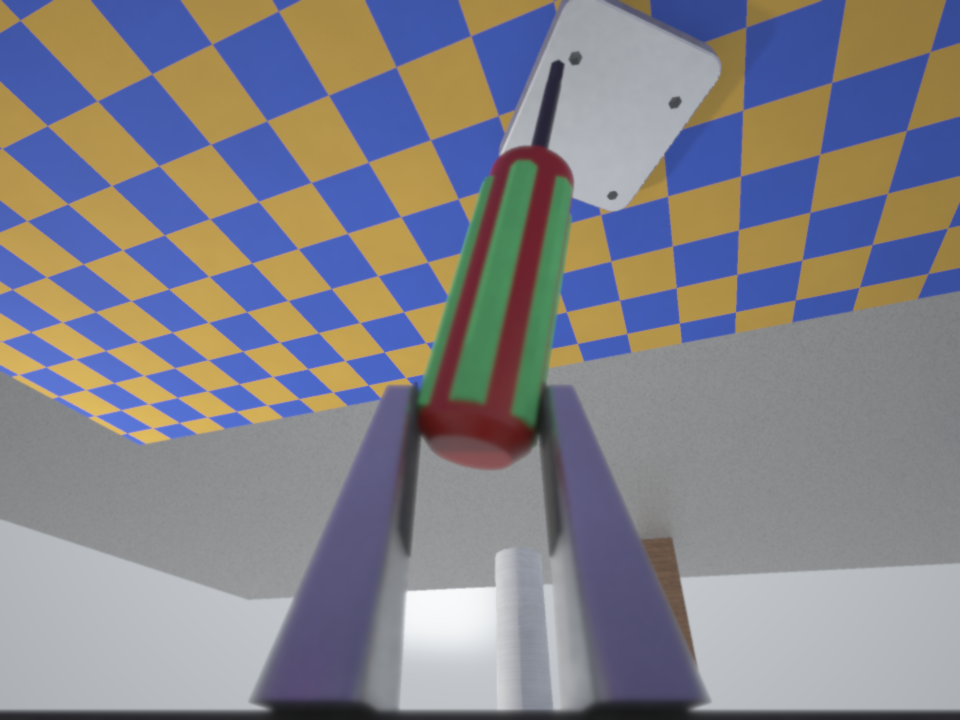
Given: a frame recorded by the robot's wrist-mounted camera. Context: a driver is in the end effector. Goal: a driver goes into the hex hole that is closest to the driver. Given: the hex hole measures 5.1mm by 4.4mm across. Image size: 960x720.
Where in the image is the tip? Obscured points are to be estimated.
[557, 66]
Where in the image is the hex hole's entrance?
[575, 58]
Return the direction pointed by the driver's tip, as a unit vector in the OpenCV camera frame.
[0.20, -0.84, 0.50]
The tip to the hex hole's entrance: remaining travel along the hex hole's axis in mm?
30.1 mm
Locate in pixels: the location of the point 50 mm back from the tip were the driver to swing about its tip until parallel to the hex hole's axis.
[569, 156]
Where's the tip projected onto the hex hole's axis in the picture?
[582, 98]
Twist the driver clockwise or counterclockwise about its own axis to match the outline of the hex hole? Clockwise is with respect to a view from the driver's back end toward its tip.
clockwise
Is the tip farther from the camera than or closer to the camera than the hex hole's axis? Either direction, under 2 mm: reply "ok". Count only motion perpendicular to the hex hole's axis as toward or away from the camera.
closer
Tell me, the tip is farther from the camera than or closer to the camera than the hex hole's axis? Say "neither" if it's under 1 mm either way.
closer
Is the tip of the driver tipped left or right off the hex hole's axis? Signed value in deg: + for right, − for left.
11
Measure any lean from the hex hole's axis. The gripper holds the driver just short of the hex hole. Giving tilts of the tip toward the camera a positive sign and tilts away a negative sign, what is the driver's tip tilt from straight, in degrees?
+4°
